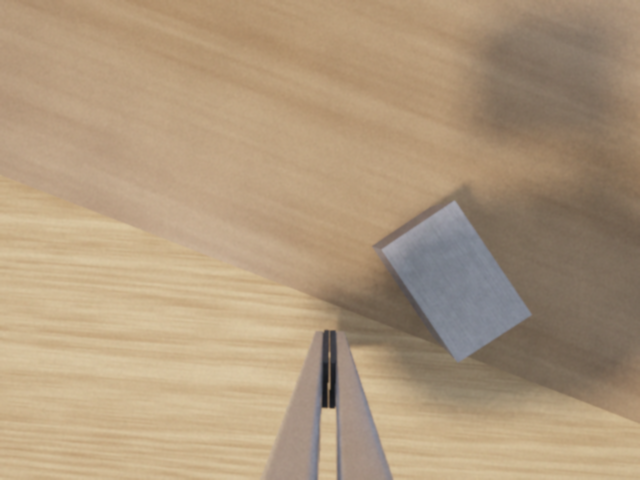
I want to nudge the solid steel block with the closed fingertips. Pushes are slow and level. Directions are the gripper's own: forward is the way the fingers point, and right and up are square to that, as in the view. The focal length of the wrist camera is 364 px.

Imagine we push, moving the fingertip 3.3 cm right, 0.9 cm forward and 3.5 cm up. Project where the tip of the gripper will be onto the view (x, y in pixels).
(427, 246)

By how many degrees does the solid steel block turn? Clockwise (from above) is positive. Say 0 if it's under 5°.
33
